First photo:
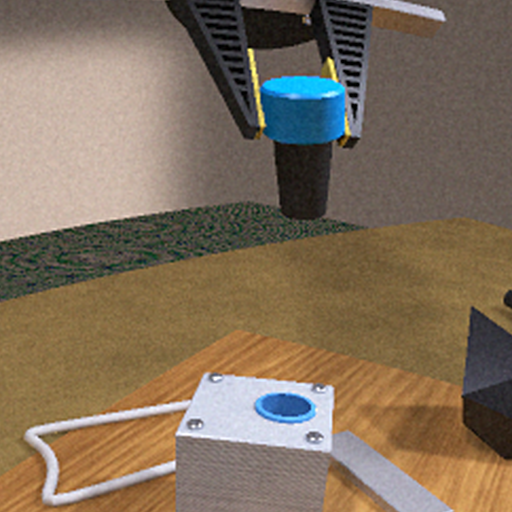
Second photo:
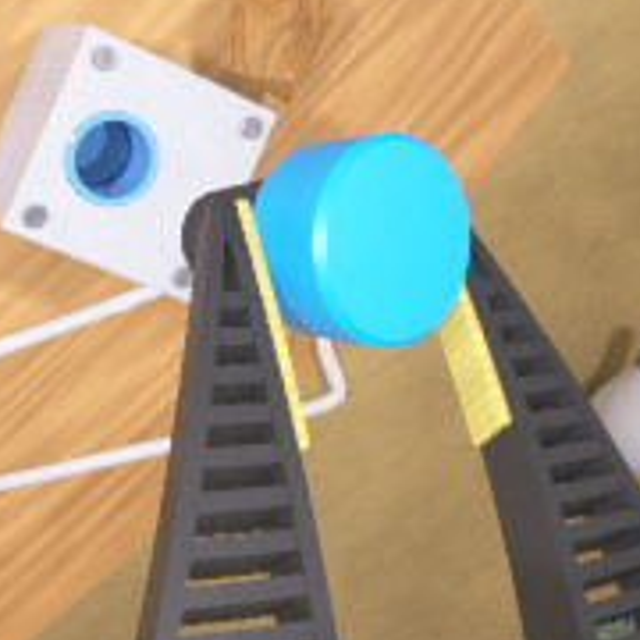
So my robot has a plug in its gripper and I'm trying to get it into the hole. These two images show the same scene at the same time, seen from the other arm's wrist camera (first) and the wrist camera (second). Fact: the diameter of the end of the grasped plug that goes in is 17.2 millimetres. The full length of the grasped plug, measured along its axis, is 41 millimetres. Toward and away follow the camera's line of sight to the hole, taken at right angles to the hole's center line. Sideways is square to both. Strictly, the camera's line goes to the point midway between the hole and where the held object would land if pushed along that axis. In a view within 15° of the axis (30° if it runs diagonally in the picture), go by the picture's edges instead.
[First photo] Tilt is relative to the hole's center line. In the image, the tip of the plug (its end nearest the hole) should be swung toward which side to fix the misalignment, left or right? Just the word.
left

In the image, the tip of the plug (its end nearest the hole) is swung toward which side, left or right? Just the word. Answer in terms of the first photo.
right
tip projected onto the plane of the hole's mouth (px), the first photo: [289, 403]
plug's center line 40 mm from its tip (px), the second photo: [398, 240]

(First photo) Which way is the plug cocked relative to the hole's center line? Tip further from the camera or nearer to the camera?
further

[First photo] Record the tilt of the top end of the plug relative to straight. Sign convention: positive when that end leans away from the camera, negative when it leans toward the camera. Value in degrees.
-14.9°
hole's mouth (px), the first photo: [286, 405]
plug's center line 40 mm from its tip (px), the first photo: [302, 87]
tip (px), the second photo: [221, 237]
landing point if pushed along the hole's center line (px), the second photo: [107, 162]
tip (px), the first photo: [303, 210]

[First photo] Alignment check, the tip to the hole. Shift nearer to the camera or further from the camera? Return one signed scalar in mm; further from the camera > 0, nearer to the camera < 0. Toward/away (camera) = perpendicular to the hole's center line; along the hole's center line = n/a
-1.1

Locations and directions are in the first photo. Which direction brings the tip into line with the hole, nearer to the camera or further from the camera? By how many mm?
nearer, 1.1 mm
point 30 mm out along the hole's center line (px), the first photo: [292, 323]
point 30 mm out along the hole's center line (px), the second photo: [154, 185]
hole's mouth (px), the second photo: [113, 159]

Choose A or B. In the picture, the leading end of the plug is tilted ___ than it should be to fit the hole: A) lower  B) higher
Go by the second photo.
A

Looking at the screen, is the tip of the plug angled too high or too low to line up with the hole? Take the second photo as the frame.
Too low
